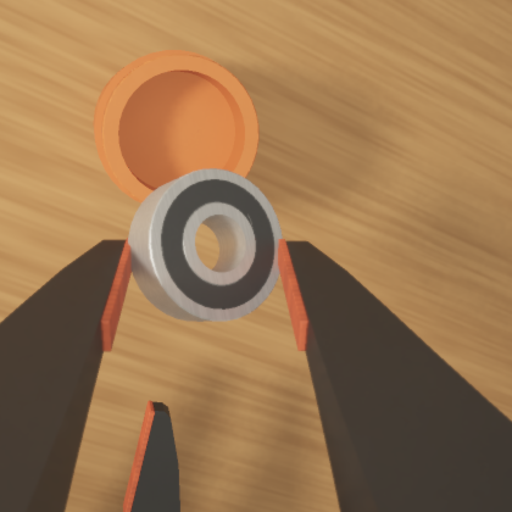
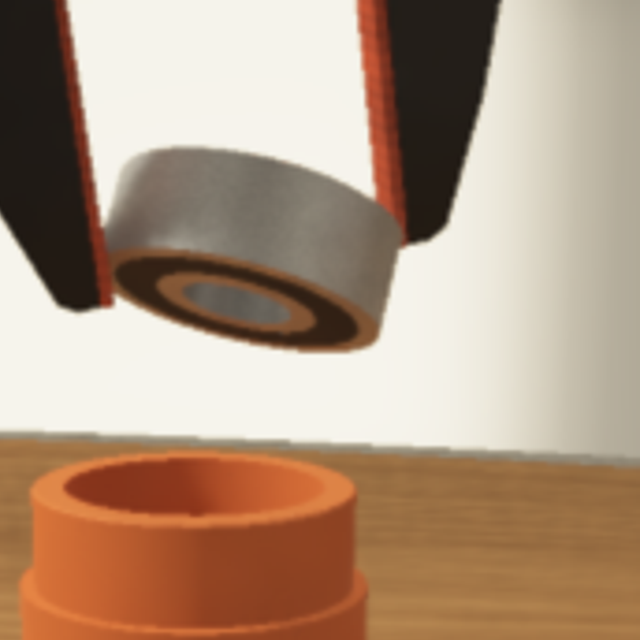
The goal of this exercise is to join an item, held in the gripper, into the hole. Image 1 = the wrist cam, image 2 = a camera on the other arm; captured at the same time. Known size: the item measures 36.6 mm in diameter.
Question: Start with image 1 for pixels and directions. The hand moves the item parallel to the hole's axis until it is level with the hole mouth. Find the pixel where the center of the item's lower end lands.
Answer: [179, 225]
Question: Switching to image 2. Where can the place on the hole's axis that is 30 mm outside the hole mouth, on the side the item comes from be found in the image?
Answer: [195, 275]
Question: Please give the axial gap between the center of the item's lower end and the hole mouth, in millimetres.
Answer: 29.1 mm
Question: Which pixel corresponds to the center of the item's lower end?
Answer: [236, 303]
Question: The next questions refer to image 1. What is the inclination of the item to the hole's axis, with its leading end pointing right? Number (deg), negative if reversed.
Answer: -18.5
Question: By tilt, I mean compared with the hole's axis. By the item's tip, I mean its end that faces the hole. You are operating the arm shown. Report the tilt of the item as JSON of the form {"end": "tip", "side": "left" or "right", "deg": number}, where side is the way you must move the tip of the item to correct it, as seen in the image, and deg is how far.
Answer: {"end": "tip", "side": "right", "deg": 18.5}
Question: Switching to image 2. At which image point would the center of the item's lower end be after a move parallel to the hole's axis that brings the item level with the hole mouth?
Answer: [233, 531]
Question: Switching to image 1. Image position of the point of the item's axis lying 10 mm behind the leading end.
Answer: [214, 244]
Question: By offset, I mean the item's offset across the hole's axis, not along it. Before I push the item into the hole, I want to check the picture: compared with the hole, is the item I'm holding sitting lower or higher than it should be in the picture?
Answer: lower
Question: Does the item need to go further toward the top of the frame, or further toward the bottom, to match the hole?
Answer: Further toward the top
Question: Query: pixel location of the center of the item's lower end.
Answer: [195, 248]
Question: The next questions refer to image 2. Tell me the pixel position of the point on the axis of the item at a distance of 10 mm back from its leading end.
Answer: [254, 229]
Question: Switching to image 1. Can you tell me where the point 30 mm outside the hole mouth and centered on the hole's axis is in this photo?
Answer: [201, 143]
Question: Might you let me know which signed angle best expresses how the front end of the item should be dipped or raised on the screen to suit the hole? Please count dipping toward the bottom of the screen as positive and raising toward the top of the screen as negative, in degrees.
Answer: -17.9°
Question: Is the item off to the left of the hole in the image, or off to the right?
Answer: It's off to the left.
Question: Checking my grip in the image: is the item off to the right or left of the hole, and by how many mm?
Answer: Left, 1.6 mm
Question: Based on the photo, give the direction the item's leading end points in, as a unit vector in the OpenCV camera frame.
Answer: [-0.52, 0.16, 0.84]
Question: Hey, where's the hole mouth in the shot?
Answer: [183, 135]
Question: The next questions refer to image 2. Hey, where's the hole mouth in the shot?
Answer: [194, 484]
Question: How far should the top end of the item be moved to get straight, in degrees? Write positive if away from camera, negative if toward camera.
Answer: -22.8°
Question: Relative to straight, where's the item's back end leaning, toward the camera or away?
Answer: It's leaning away from the camera.
